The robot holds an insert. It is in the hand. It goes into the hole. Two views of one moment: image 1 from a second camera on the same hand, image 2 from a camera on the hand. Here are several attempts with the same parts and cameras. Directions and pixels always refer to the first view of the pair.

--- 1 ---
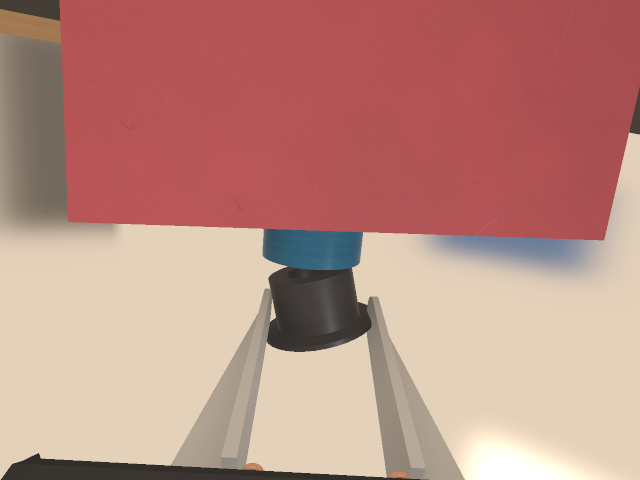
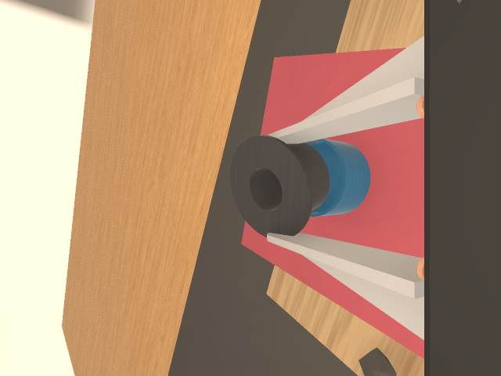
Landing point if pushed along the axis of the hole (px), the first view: (311, 255)
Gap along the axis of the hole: 7.0 mm

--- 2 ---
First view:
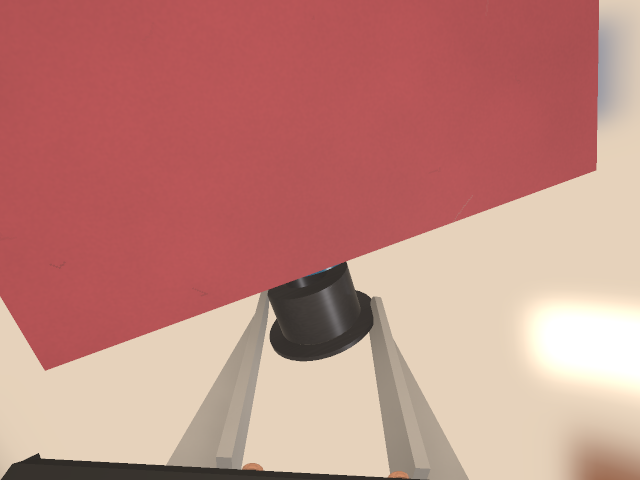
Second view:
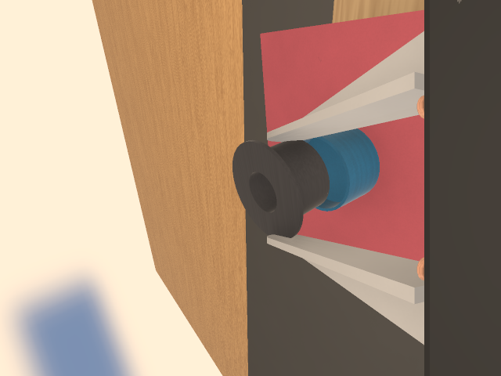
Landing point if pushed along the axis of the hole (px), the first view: (300, 255)
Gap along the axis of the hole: 9.4 mm

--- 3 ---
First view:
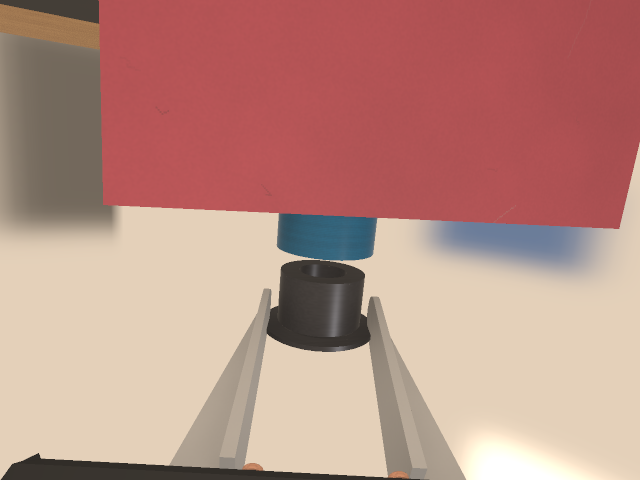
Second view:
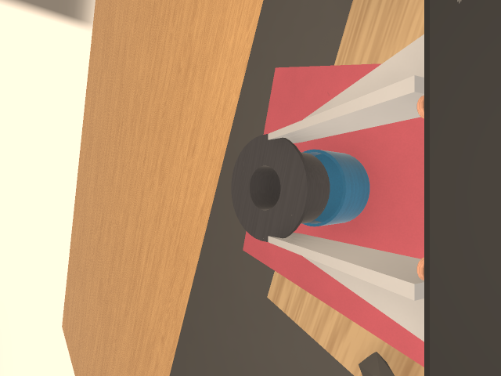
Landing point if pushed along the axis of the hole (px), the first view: (325, 248)
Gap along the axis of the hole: 10.2 mm

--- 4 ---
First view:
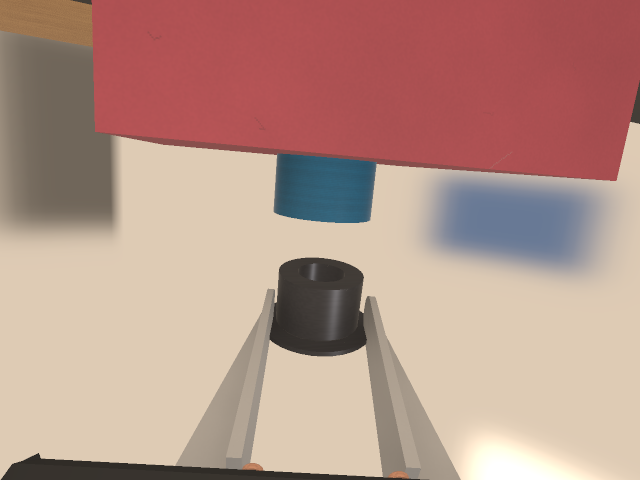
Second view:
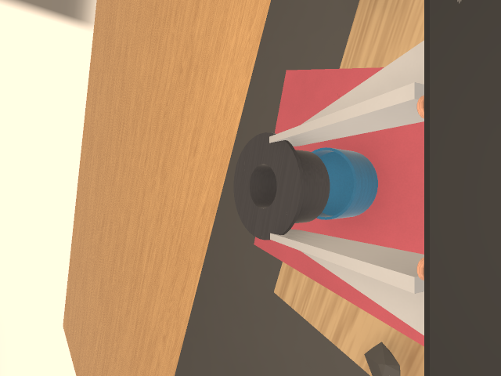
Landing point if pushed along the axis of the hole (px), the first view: (326, 216)
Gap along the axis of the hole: 24.7 mm

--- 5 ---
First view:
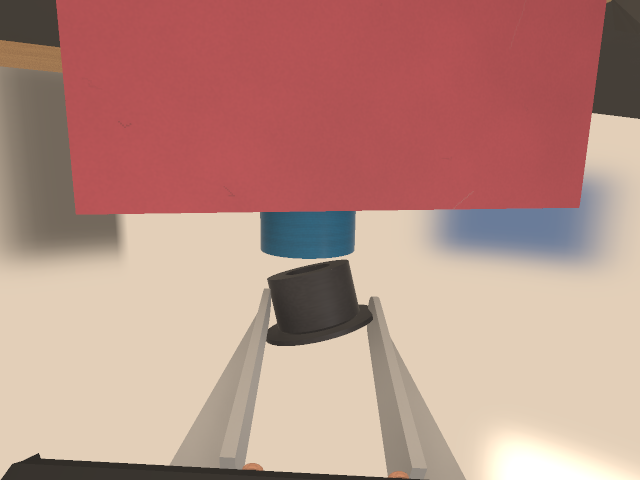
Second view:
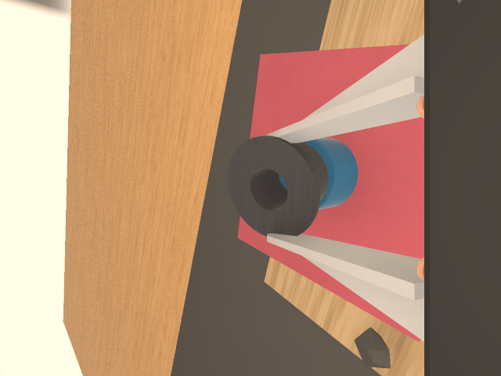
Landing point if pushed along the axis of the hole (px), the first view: (308, 249)
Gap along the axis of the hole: 8.9 mm

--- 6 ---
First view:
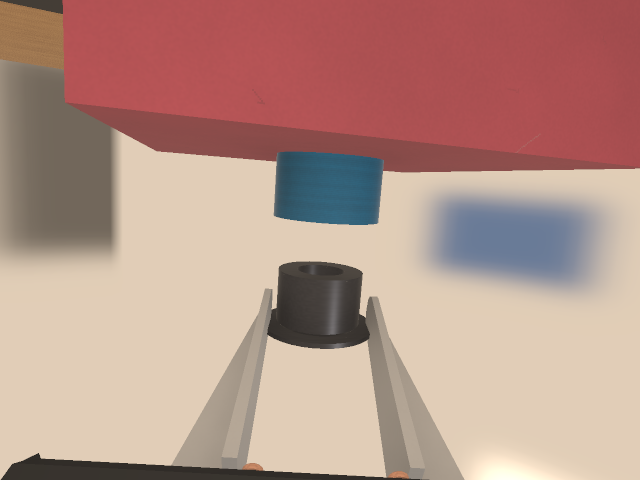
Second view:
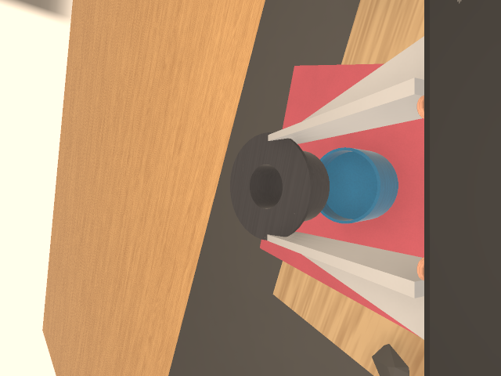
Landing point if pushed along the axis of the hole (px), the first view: (324, 215)
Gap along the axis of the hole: 23.9 mm
